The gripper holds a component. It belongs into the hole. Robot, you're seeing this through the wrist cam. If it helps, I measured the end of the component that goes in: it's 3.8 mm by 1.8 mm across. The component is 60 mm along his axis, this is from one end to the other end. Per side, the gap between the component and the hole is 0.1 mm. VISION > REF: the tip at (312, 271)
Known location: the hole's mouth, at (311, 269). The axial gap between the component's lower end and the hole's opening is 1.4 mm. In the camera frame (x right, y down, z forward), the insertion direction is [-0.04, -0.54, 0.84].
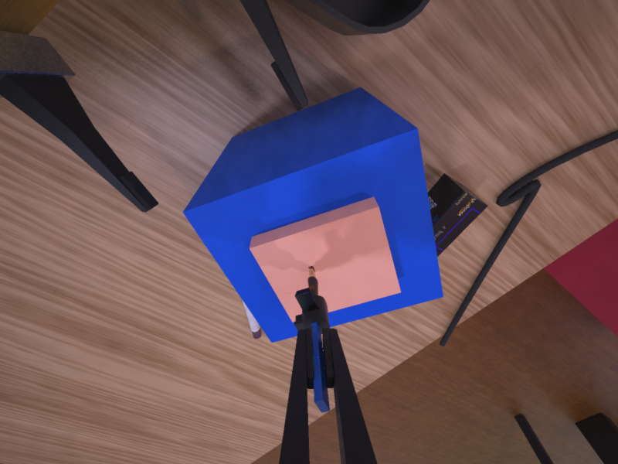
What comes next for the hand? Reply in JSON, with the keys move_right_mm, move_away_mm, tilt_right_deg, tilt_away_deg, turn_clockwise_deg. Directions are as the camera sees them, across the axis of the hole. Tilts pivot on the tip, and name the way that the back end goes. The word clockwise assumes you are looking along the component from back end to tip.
{"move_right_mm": -0.1, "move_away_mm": 0.0, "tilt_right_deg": 0, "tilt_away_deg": 0, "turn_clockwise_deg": 0}

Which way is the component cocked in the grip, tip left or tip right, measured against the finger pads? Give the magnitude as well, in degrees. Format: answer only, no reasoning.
0.2° left

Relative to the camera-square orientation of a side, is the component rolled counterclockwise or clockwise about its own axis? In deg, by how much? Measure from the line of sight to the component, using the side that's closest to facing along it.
Hard to tell from this view: probably between 12.0° clockwise and 26.0° counterclockwise. I'd look again from closer, or from another side.

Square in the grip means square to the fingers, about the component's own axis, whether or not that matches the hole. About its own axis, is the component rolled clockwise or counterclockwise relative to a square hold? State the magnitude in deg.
Unclear from this view: somewhere between 10.0° counterclockwise and 48.0° counterclockwise. A closer look or another angle would help.

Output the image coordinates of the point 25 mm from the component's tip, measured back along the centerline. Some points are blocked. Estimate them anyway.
(315, 313)

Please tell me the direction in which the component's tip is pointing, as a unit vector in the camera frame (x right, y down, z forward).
[-0.04, -0.55, 0.84]

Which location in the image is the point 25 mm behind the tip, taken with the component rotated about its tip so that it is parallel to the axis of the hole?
(315, 313)

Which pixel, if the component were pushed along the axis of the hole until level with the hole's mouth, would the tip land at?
(312, 269)

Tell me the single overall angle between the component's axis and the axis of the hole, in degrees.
0.3
